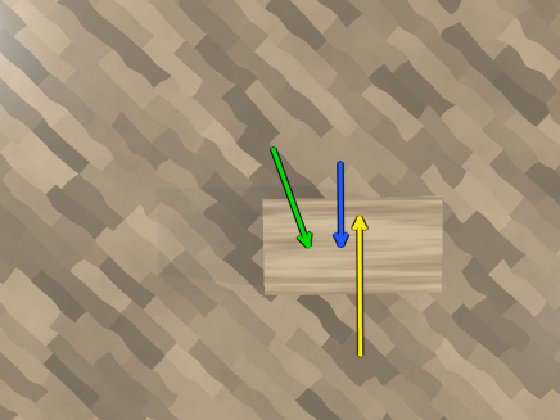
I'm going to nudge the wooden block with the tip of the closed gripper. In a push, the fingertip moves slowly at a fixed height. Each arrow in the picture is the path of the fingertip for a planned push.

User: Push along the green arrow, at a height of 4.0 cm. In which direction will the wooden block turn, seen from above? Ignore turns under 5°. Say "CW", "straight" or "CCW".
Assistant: CCW
